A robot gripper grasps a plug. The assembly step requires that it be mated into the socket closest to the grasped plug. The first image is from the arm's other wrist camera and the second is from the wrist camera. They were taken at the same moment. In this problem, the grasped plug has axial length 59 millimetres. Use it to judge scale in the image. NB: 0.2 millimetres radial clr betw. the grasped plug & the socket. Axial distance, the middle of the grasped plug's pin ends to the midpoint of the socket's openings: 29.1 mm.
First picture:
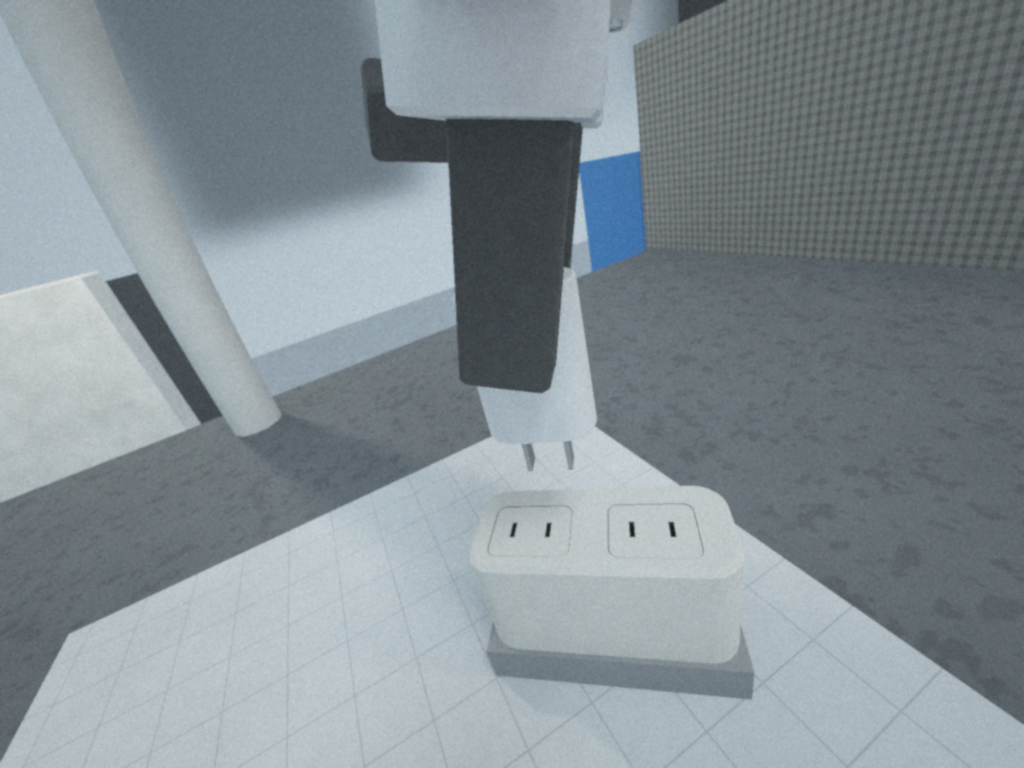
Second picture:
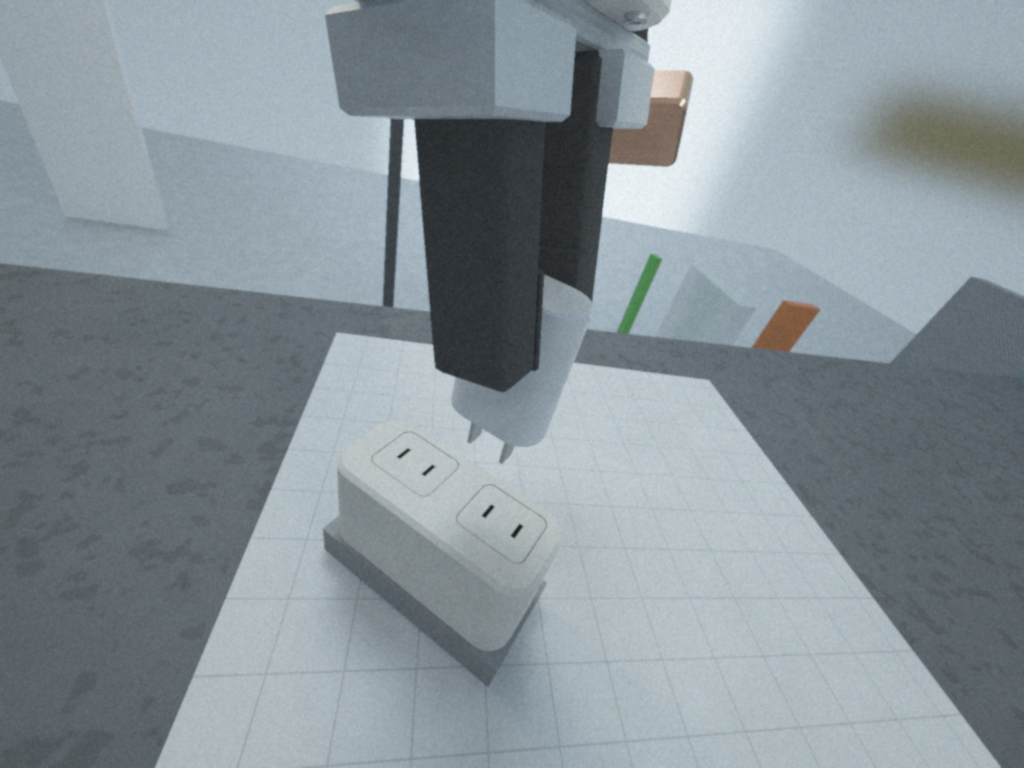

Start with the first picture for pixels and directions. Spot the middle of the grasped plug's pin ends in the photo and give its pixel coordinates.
(551, 464)

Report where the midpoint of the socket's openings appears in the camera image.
(530, 529)

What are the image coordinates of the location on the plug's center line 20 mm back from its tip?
(540, 412)

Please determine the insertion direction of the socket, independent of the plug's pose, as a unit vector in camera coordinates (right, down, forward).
[0.21, 0.86, 0.46]

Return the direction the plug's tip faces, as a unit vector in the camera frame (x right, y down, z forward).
[0.21, 0.86, 0.46]

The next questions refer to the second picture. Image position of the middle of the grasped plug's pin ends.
(489, 448)

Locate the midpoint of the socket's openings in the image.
(502, 520)

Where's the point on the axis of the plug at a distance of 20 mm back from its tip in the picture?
(501, 403)

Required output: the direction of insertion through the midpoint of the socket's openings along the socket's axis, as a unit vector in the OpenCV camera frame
[-0.22, 0.77, 0.59]

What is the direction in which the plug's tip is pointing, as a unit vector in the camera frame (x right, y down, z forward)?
[-0.22, 0.77, 0.59]

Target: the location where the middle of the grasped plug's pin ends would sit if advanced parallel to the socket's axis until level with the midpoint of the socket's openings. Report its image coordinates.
(474, 501)

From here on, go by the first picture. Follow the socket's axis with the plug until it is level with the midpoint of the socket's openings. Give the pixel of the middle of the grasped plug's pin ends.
(565, 529)

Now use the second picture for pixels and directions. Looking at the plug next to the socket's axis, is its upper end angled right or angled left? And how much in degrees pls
0°

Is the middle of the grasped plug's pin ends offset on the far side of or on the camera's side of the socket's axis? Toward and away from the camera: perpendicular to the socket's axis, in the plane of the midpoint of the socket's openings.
far side

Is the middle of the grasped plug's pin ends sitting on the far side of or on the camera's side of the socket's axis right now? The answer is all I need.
far side

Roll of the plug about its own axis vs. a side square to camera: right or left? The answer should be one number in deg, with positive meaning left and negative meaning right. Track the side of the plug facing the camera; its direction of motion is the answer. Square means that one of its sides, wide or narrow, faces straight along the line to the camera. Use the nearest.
23

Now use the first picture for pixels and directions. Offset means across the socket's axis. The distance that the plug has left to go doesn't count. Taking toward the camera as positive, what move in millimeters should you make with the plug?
-3.8 mm

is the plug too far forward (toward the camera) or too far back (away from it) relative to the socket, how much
too far forward, 3.8 mm
